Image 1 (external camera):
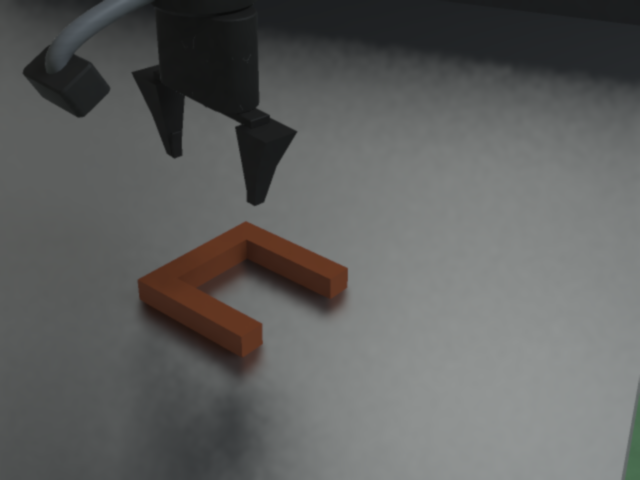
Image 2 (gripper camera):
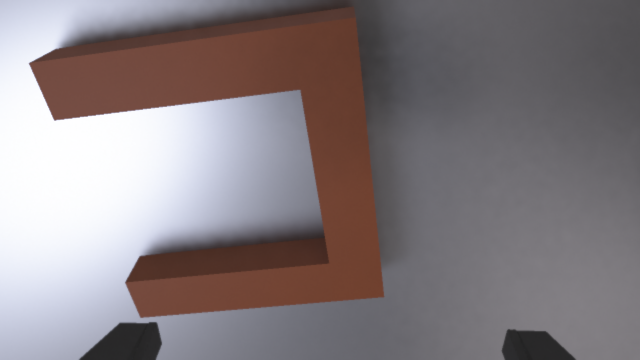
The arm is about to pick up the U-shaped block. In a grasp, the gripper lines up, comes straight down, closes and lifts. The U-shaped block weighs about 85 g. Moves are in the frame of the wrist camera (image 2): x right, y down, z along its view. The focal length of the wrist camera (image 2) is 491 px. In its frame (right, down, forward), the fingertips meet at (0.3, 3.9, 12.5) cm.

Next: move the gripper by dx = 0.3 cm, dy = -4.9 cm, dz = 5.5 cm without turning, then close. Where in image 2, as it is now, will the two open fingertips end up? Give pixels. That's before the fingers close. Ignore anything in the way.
(218, 153) and (456, 156)

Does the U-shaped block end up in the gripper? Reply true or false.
true

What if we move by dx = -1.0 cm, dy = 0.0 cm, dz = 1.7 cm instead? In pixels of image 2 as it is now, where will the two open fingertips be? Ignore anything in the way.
(144, 313) and (445, 319)
